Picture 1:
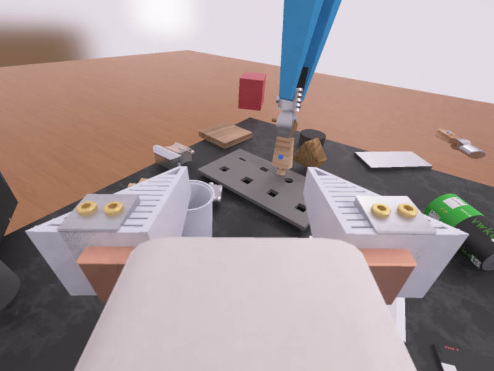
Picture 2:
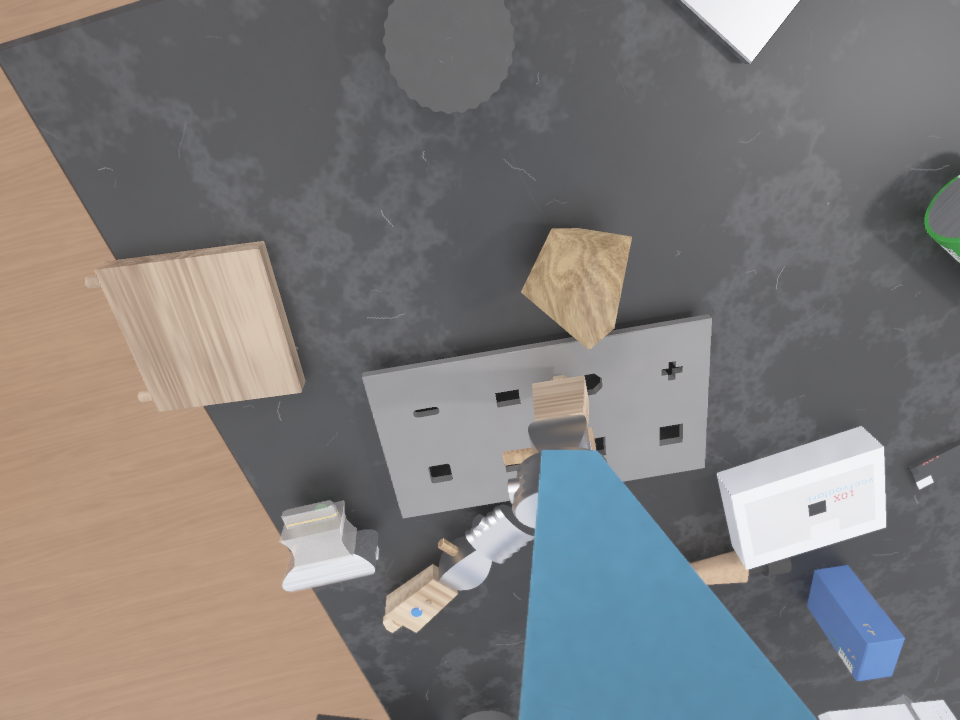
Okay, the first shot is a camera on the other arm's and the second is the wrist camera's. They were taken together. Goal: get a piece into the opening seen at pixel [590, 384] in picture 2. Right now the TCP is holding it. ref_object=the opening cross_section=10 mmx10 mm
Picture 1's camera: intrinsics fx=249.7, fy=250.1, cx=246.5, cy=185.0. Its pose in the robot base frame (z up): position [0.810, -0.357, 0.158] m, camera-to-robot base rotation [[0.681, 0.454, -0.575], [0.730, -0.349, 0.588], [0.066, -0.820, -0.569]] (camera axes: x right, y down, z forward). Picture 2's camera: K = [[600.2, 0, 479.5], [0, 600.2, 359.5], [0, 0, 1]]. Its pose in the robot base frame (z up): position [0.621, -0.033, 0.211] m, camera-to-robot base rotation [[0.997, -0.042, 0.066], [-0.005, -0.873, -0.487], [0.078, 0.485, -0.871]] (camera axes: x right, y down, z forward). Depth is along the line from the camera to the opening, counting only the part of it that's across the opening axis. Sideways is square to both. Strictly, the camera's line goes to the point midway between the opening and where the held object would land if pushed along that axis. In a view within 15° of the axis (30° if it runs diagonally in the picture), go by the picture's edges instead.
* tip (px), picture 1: (281, 174)
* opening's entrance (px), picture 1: (288, 180)
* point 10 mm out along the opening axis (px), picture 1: (290, 172)
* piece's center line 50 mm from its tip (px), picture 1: (286, 129)
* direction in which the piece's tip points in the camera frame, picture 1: [-0.07, 0.95, 0.32]
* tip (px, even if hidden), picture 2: (560, 385)
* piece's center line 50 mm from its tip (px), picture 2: (561, 439)
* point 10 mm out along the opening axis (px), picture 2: (596, 398)
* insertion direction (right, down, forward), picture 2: [-0.08, -0.49, 0.87]
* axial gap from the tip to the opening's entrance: 1.4 mm
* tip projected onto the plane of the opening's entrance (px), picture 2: (559, 383)
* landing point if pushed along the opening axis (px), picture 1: (280, 175)

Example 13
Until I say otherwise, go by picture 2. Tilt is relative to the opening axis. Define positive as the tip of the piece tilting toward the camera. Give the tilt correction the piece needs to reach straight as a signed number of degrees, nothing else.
15.0

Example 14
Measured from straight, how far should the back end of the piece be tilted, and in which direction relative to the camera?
15.0°, away from the camera

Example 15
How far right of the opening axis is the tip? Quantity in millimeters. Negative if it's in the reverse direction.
-11.0

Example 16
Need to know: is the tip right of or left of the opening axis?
left

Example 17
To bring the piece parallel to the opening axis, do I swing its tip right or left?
left

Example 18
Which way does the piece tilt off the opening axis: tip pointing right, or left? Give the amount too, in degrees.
right, 6.0°

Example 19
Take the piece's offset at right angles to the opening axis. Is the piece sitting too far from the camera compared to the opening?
No

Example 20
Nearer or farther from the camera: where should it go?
farther

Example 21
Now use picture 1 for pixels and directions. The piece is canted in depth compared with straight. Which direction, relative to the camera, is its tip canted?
Toward the camera

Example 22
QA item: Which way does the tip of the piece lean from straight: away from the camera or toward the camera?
The tip leans 15.8° toward the camera.
